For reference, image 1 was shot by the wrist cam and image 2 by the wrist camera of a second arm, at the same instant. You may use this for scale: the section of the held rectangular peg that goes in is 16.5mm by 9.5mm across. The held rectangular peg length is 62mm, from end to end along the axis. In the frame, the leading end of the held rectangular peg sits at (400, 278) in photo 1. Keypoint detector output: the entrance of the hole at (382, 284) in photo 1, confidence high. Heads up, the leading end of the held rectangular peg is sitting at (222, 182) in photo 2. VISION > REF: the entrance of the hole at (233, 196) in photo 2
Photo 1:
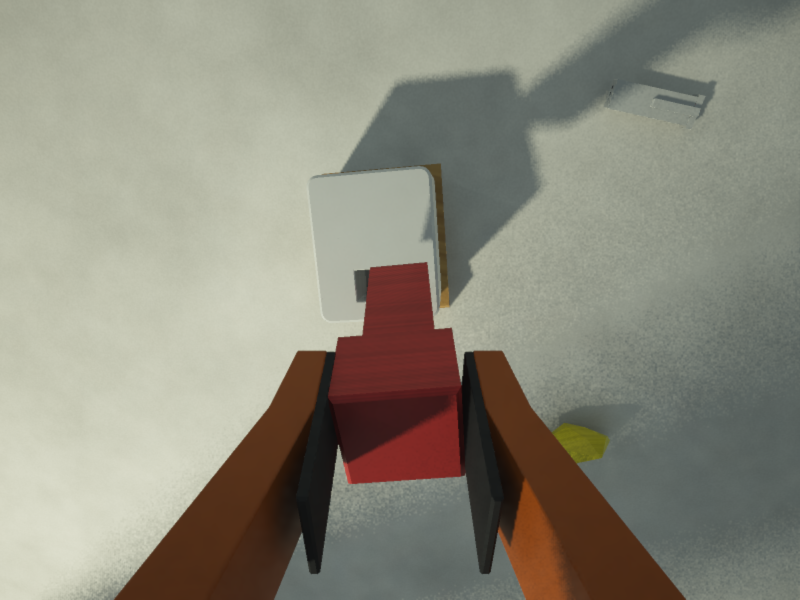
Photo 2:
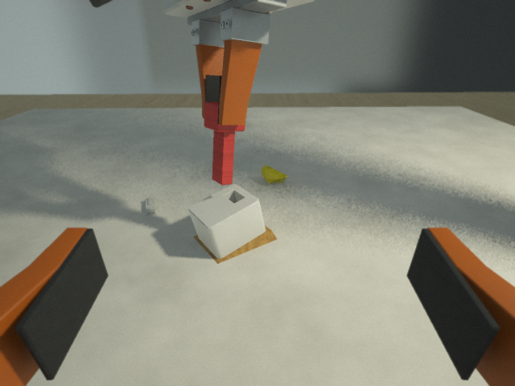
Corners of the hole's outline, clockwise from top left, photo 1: (354, 270), (407, 267), (410, 298), (357, 301)
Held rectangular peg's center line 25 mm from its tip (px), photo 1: (400, 326)
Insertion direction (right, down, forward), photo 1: [0.10, -0.20, 0.98]
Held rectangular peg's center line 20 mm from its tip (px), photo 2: (223, 158)
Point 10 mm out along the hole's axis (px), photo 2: (231, 186)
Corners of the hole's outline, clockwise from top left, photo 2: (223, 195), (233, 189), (244, 197), (234, 203)
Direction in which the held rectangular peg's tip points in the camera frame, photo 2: [-0.08, 0.94, 0.32]
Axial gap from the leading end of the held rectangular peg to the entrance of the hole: 12.9 mm
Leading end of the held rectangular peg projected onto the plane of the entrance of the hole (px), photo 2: (225, 195)
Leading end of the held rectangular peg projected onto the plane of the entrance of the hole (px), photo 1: (404, 271)
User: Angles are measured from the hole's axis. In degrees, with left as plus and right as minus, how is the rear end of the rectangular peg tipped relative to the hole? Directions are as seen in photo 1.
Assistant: -5°
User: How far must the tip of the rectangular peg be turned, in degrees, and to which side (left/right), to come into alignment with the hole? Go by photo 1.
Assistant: 5 degrees, right
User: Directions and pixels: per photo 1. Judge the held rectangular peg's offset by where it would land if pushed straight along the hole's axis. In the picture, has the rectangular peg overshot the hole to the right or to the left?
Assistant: It has overshot to the right.
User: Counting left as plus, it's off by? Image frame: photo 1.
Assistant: -7.1 mm
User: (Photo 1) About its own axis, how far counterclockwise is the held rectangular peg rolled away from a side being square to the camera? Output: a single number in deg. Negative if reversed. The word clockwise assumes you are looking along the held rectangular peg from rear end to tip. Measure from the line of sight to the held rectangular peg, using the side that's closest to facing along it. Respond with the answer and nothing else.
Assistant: 6
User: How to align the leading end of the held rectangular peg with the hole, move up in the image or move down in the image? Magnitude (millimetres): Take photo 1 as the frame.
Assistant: 4.3 mm down
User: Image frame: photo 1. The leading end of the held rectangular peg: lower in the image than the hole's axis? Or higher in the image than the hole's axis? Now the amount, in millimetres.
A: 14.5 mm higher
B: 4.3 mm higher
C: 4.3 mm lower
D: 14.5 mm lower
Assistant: B
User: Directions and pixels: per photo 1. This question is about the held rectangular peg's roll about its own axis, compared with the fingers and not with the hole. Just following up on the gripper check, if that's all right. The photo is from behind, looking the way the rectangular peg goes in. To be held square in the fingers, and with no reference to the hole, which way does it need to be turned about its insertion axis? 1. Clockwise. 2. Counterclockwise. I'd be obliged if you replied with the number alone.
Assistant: 1
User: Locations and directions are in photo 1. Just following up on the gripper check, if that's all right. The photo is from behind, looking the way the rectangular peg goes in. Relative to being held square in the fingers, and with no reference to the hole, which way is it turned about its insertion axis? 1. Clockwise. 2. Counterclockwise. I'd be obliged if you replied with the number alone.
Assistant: 2
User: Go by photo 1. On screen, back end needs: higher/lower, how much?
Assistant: Higher, 20°
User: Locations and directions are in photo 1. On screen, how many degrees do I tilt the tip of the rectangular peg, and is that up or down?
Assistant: 20°, down
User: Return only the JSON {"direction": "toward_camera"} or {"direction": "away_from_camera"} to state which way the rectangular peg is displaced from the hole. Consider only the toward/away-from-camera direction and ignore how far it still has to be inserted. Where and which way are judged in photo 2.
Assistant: {"direction": "away_from_camera"}
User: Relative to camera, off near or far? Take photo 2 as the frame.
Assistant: Far
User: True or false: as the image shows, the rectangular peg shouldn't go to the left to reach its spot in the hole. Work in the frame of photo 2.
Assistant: True
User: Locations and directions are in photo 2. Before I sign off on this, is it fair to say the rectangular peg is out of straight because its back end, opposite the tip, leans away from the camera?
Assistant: Yes
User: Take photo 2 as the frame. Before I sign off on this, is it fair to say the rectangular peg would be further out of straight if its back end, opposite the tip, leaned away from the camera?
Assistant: Yes
